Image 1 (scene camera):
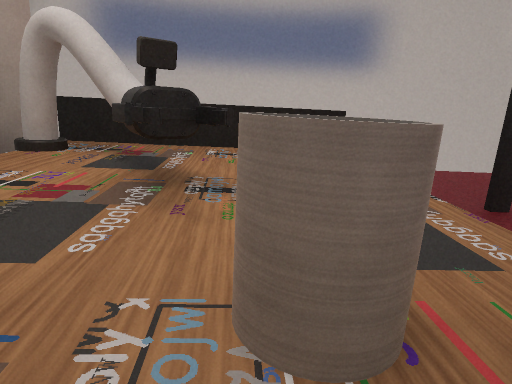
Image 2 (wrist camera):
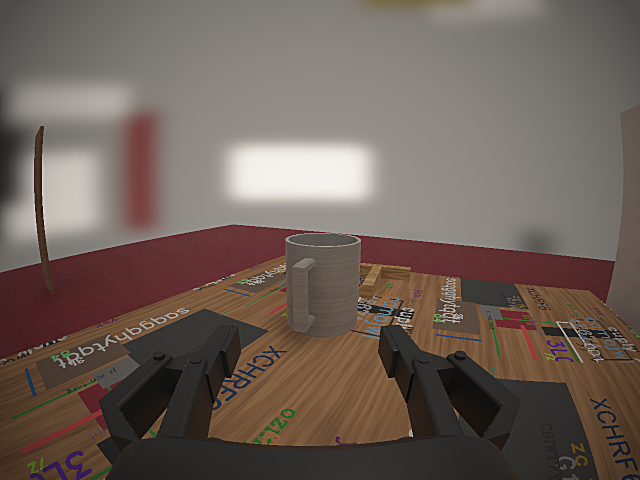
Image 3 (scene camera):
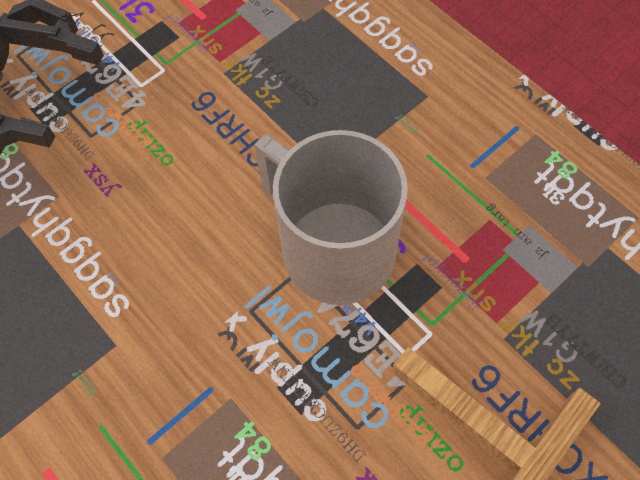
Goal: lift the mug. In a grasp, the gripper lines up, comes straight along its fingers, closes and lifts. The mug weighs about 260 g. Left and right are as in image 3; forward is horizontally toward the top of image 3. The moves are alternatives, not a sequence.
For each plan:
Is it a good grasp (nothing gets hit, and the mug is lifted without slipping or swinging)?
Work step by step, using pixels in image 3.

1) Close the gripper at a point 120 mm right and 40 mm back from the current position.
Open fingertips: (227, 180) and (263, 103)
Their height above the table: 90 mm
Way in: clear.
Between the pads: nothing. They close 5 mm short of it.
Answer: No

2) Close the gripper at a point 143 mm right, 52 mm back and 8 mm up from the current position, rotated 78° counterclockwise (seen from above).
Open fingertips: (239, 129) and (321, 172)
Their height above the table: 98 mm
Way in: a finger hits the mug at (296, 232).
Answer: No

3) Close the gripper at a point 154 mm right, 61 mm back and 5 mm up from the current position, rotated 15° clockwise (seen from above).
Open fingertips: (267, 200) and (323, 129)
Their height above the table: 95 mm
Way in: clear.
The fingers overlap it by 8 mm from their tips.
They meet a corner or a slope.
That's too steep for friction to hold.
Answer: No
